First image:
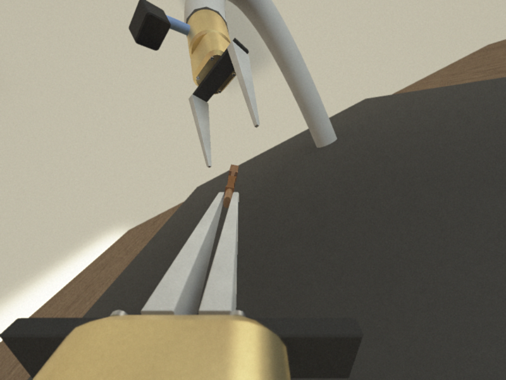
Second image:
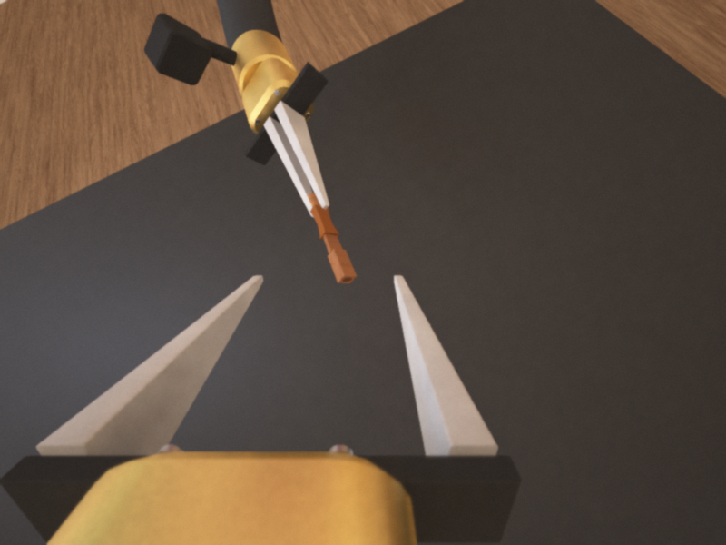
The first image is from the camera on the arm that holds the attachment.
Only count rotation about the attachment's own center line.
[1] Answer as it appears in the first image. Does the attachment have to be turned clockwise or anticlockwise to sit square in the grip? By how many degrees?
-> Anticlockwise, 11 degrees
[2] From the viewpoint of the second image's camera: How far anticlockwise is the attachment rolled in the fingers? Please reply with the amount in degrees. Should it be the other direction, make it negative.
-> 11
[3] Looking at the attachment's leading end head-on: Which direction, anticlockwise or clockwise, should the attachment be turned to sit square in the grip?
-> Clockwise
